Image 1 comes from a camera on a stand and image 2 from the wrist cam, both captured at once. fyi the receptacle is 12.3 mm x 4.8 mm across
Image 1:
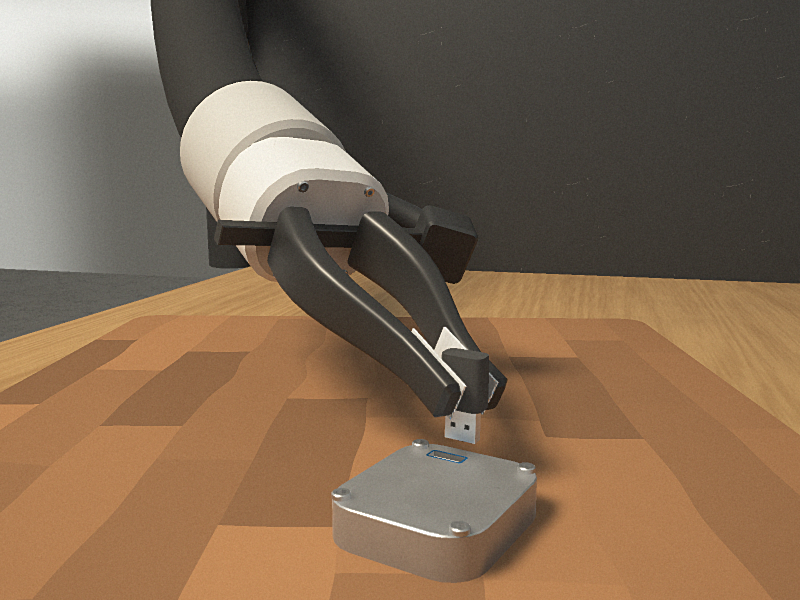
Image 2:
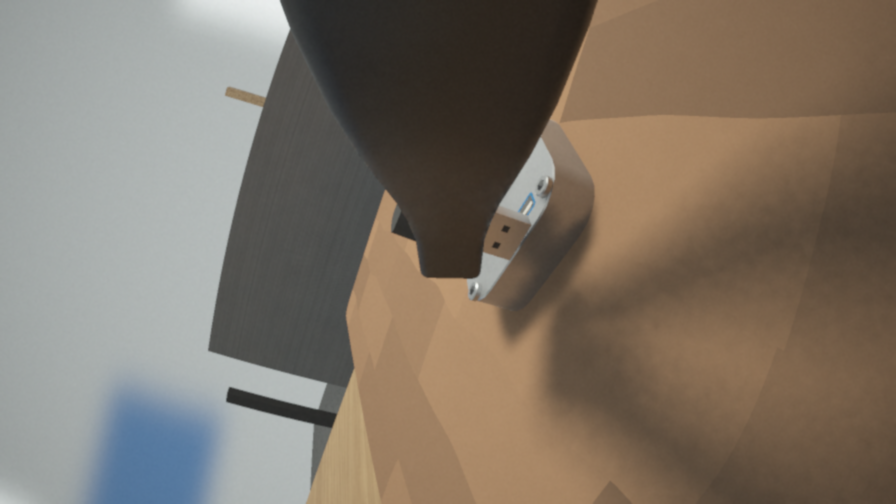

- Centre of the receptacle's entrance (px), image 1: [446, 456]
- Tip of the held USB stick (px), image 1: [462, 438]
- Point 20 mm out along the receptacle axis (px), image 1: [447, 400]
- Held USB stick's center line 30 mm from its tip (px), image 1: [465, 358]
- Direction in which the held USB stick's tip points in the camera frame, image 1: [-0.01, 0.98, 0.22]
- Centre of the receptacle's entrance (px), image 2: [521, 216]
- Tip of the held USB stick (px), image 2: [519, 238]
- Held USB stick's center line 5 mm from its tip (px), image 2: [502, 232]
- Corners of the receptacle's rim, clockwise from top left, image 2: [530, 194], [534, 203], [511, 237], [509, 227]
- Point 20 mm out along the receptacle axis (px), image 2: [455, 192]
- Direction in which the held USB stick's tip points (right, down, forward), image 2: [0.92, 0.27, 0.28]
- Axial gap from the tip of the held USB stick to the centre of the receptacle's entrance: 3 mm
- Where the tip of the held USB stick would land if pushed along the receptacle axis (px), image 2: [528, 241]
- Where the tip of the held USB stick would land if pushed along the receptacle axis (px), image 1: [461, 446]
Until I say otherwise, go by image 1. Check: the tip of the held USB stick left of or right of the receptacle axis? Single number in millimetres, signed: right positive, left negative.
5
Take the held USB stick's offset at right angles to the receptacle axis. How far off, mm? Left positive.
-5 mm
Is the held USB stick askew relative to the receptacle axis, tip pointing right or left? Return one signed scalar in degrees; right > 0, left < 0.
-1
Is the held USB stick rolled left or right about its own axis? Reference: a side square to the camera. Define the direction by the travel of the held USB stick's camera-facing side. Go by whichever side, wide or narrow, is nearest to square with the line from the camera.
Left
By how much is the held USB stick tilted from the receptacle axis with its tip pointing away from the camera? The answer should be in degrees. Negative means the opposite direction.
2
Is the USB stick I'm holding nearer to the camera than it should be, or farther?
It's farther than it should be.
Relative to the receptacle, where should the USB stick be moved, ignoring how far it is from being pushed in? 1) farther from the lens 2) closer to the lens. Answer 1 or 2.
2
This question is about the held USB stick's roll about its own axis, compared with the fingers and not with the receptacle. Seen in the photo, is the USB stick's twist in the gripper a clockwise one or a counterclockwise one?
It's a counterclockwise twist.
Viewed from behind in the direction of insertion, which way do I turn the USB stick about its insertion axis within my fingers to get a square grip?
Clockwise
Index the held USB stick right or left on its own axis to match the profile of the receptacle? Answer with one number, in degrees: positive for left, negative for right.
2
